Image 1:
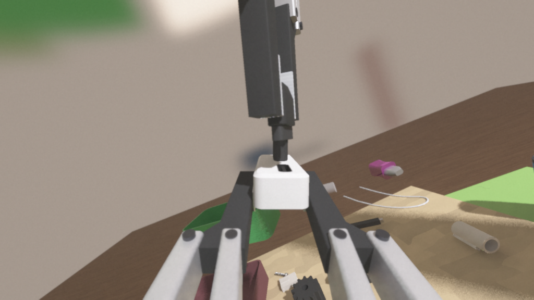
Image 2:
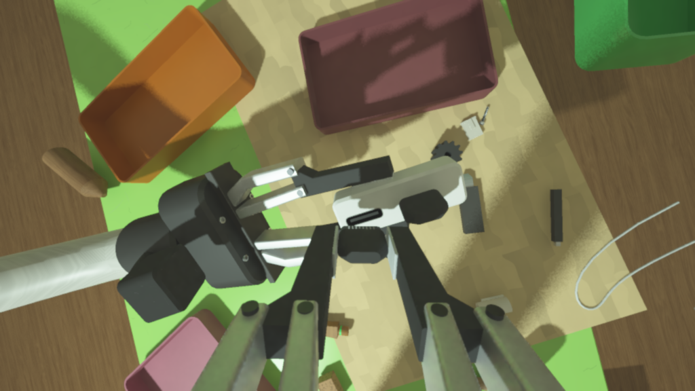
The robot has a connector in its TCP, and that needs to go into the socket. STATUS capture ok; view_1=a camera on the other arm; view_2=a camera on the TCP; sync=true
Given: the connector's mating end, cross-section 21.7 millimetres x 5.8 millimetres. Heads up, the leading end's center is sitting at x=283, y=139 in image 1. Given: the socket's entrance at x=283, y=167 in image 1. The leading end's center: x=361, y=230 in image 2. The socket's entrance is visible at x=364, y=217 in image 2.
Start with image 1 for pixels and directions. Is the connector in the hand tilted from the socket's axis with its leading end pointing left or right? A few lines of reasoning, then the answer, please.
Leading end at x=283, y=139
10 mm back along its center line: x=282, y=120
If it were straight, that would be at x=283, y=119
The difference has a component of 1.5 px left
At about 2.0 px/mm, that's 1.5 / 2.0 = 0.8 mm
Its back end leans asin(0.8 / 10) = 5° that way, so its leading end points right
Answer: right
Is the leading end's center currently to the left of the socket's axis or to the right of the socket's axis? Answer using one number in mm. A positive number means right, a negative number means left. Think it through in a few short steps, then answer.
Leading end at x=283, y=139, socket at x=283, y=167
Gap along the axis ≈ 14.7 mm
Pushed straight in, it lands at x=283, y=168
Its miss has a component of 0.6 px left
Scale that way ≈ 1.94 px/mm
Offset = 0.6 / 1.94 = 0.3 mm
Answer: -0.3
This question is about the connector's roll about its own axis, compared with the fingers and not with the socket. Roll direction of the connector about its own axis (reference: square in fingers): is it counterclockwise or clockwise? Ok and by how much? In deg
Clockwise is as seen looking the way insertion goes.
0°
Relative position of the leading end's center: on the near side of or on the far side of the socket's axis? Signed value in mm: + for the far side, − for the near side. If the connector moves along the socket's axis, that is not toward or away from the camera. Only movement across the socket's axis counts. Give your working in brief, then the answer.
Image 1: leading end at x=283, y=139, socket at x=283, y=167
Image 2: leading end at x=361, y=230, socket at x=364, y=217
Let g be the gap along the axis, d the offset away from image 1's camera, and s the offset to the right in image 1
s ≈ -0.3 mm
In image 1 it looks 14.0 mm out along the axis: 0.98 g + 0.18 d = 14.0
In image 2 it looks -2.3 mm across the axis (right is positive): 0.99 d + 0.16 s = -2.3
Solving: g = 14.7 mm, d = -2.3 mm
Answer: -2.3
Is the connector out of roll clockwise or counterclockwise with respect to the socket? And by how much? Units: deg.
clockwise, 20°
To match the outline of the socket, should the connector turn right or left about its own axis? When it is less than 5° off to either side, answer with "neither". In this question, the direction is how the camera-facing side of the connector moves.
right
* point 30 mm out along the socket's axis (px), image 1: x=284, y=109
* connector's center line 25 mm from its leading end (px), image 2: x=363, y=255
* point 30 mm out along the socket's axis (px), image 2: x=366, y=246
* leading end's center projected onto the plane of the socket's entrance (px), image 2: x=360, y=217
